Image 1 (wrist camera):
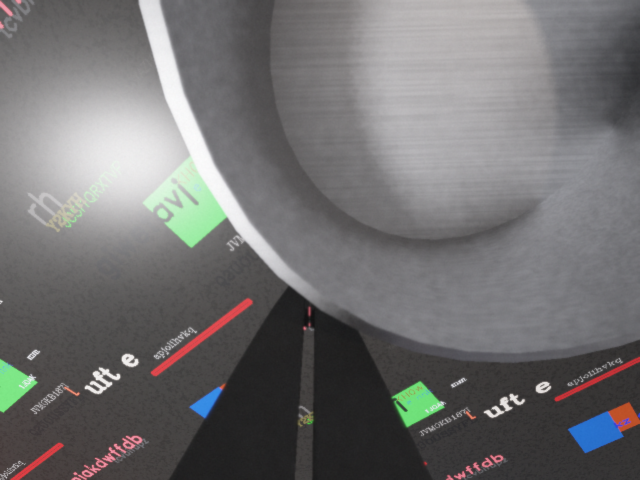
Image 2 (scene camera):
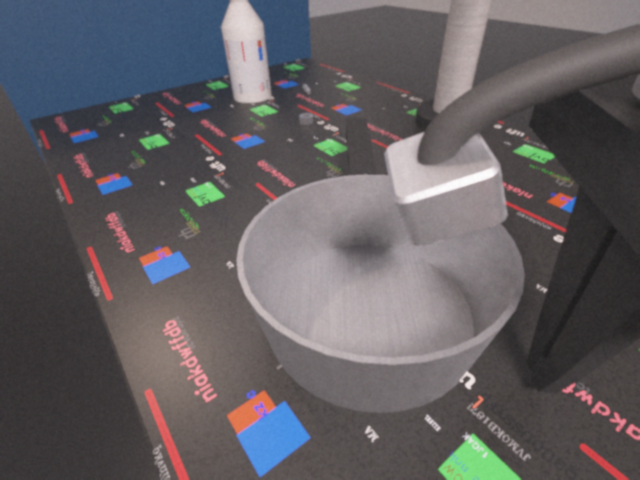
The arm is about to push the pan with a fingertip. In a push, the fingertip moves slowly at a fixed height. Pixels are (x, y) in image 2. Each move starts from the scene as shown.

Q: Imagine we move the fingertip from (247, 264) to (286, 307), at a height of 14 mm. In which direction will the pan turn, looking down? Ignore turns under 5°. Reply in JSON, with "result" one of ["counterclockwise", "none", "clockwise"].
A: {"result": "counterclockwise"}

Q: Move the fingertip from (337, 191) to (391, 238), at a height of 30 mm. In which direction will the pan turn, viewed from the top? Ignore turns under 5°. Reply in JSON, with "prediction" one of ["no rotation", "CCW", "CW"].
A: {"prediction": "CW"}

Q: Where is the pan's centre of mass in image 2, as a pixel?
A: (370, 281)

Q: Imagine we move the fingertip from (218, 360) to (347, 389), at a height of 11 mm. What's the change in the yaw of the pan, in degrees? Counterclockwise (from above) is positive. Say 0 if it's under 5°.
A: 29

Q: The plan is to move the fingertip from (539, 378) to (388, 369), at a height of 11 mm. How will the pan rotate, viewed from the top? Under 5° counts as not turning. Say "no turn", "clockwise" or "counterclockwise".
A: clockwise

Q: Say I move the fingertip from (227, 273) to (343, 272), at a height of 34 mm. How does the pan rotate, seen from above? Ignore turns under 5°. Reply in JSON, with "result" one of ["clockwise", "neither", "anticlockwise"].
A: {"result": "neither"}

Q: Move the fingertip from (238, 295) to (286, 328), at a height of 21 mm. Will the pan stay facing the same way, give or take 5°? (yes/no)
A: no

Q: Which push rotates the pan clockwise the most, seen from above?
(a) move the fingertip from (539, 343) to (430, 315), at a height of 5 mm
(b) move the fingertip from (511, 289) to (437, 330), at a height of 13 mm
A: (b)
